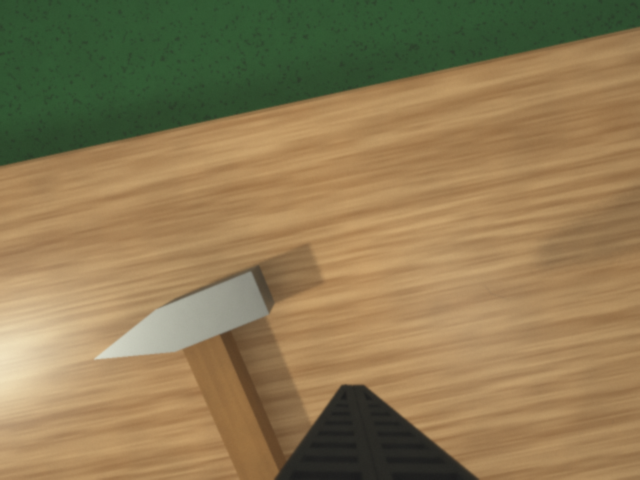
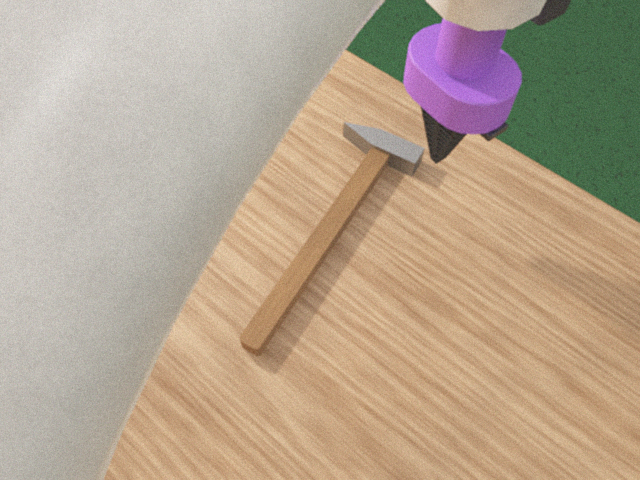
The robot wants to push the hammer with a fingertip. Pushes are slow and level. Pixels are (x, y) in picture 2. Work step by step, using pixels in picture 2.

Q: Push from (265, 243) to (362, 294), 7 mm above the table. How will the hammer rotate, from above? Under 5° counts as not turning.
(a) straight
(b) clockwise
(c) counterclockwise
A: Center of mass: (378, 162)
Looking along the push, its line passes 128 mm right of the center of mass.
Pushing on the right turns it counterclockwise.
Answer: c
